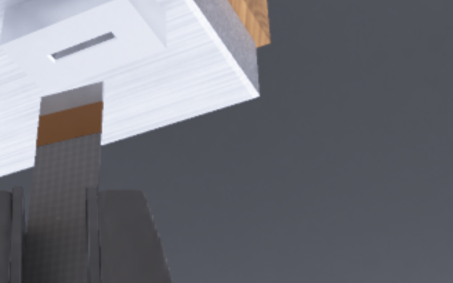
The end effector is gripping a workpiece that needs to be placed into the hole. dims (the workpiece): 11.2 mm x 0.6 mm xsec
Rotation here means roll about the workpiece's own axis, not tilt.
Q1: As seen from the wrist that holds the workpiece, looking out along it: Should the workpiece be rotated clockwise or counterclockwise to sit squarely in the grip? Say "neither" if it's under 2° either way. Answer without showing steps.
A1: clockwise
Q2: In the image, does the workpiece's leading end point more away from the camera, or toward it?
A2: away
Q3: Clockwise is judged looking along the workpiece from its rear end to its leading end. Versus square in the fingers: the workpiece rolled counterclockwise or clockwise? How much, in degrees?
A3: 27.0° counterclockwise
